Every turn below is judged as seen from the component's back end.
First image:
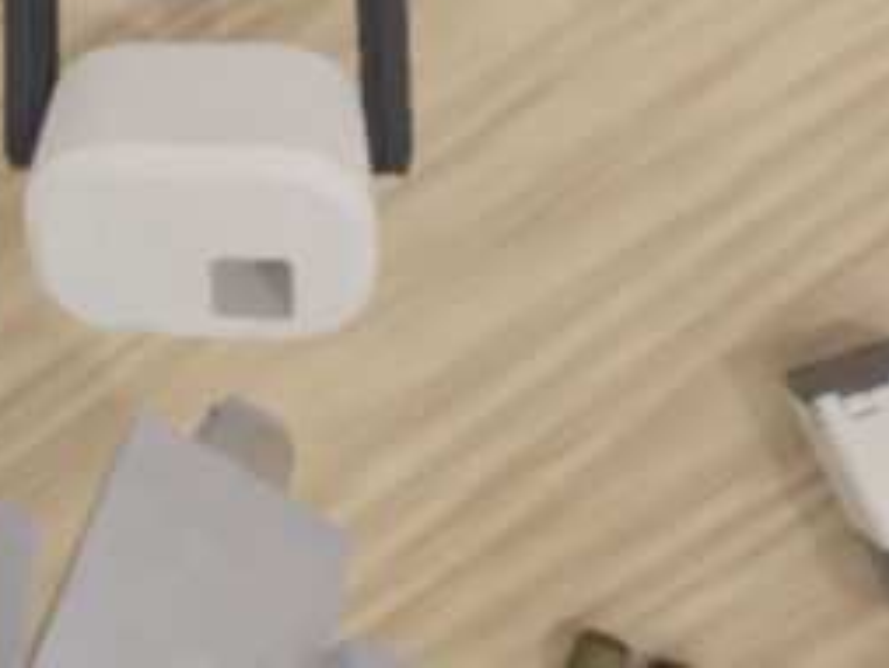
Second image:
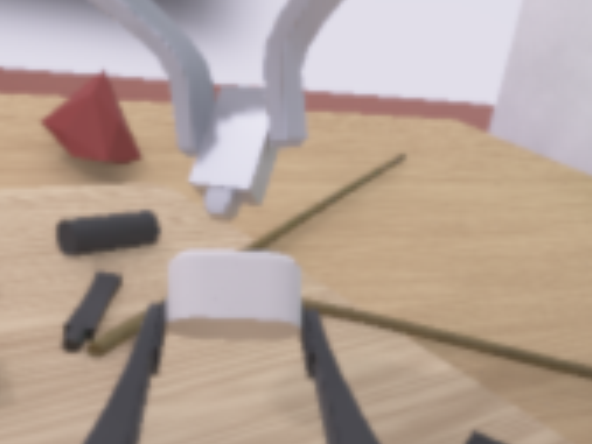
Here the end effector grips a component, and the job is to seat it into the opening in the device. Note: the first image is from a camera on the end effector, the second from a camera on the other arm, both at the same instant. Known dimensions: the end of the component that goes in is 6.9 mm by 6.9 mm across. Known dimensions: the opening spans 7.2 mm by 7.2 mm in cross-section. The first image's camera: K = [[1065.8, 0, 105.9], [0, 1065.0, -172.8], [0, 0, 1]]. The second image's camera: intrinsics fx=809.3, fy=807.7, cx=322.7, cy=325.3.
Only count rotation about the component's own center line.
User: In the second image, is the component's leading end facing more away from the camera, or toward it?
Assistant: Toward
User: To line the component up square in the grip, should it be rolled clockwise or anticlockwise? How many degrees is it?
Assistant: 0 degrees
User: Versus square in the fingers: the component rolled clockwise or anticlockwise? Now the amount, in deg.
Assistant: 0 degrees
